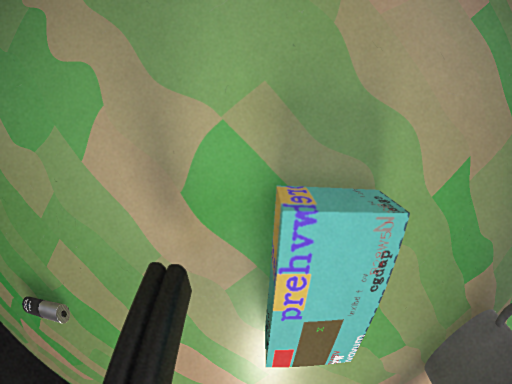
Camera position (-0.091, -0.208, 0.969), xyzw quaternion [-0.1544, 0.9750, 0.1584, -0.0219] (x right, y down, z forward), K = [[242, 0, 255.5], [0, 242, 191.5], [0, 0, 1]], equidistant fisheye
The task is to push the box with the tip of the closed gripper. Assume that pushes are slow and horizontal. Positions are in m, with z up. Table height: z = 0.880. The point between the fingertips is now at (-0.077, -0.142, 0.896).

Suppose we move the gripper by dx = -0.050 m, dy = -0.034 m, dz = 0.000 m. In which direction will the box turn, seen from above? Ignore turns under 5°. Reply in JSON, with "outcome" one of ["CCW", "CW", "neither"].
{"outcome": "CW"}

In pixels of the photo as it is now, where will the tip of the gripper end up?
(325, 240)

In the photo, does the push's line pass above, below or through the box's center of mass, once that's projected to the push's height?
Above it
